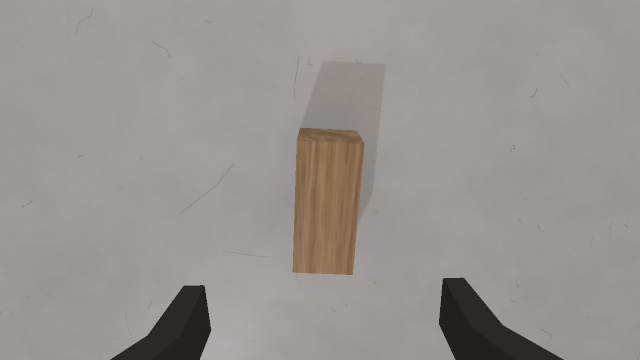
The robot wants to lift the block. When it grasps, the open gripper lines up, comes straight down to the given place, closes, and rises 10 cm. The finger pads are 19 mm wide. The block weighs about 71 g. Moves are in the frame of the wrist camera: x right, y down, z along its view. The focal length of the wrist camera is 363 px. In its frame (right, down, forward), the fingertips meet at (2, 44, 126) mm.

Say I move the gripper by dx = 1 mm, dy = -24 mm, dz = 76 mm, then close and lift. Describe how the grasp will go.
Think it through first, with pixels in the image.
Open fingertips: (251, 216) and (397, 212)
Their height above the table: 46 mm
Way in: clear.
Between the pads: nothing. They close 7 mm short of it.
Answer: The fingers miss it, and close on air.

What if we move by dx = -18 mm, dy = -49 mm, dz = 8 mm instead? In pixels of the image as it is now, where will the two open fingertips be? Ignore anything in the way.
(165, 168) and (383, 161)

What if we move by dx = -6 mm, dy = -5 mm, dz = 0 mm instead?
(190, 293) and (422, 286)

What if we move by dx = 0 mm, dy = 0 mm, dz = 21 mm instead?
(223, 290) and (423, 284)

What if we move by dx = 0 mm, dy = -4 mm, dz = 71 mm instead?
(248, 256) and (397, 251)
